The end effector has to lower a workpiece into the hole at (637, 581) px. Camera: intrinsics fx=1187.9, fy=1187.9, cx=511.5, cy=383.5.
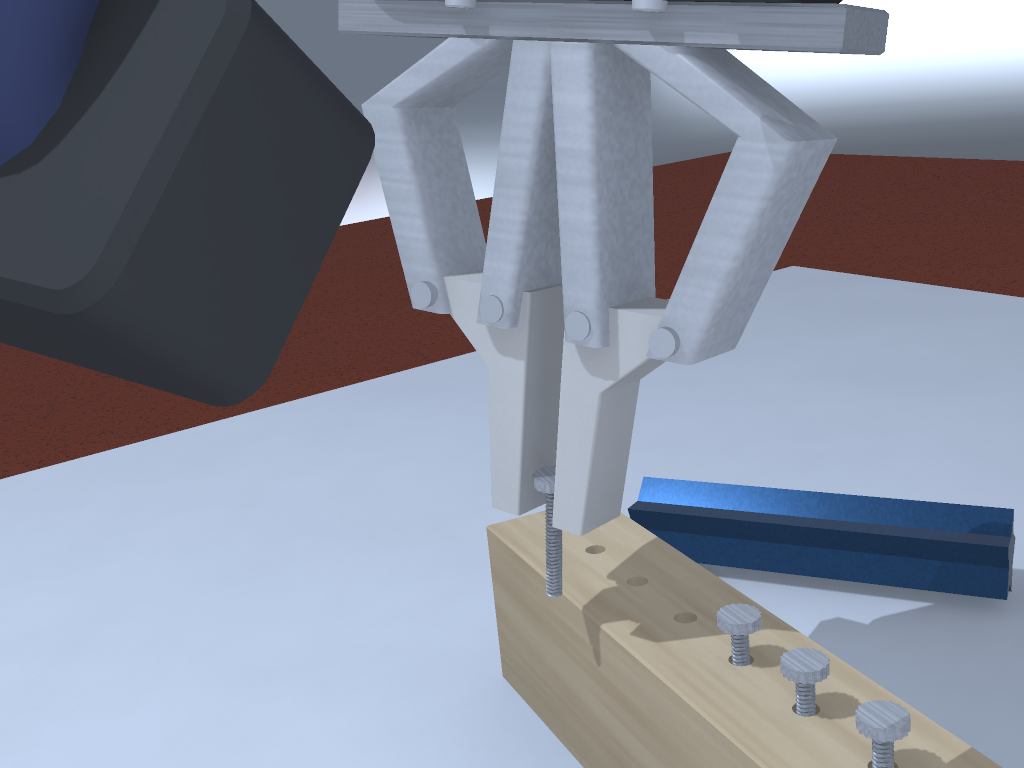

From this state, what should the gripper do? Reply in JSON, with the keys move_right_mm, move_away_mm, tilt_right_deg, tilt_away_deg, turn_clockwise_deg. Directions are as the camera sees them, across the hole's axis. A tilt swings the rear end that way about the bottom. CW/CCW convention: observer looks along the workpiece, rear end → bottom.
{"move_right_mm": 15.4, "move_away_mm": 15.0, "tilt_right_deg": -5, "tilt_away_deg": 3, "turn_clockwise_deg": 0}
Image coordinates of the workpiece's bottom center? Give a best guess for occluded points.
(554, 593)
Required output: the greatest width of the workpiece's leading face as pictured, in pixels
16 px
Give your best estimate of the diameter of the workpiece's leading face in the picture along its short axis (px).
8 px
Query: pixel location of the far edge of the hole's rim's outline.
(636, 576)
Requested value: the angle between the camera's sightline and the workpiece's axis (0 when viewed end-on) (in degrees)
60 deg
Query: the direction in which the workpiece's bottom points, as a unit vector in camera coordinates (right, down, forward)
[0.01, 0.94, 0.34]
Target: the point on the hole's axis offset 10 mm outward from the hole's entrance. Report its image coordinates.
(633, 533)
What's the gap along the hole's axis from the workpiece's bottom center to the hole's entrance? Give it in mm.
6 mm
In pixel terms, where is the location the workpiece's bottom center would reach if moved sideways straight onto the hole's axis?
(635, 551)
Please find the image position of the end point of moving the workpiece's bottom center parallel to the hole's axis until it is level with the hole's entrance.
(557, 625)
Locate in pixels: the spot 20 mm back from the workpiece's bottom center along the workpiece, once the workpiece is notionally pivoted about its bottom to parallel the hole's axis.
(544, 489)
